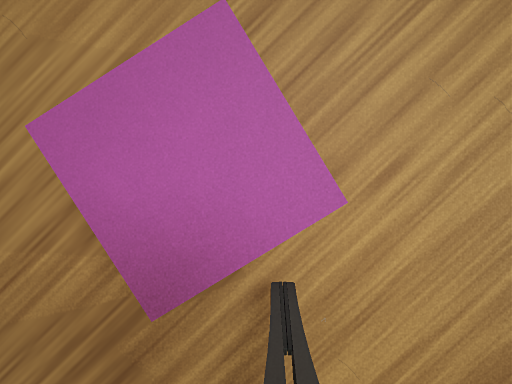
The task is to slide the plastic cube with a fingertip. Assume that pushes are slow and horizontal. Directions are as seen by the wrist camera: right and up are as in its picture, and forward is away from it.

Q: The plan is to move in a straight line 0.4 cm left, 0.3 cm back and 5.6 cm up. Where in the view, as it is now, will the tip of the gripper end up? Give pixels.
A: [271, 147]

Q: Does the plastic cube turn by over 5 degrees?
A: Yes

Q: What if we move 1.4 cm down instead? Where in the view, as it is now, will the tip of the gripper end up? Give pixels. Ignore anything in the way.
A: [282, 318]

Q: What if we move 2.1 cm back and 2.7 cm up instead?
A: [287, 224]

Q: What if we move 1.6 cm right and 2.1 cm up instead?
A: [321, 232]
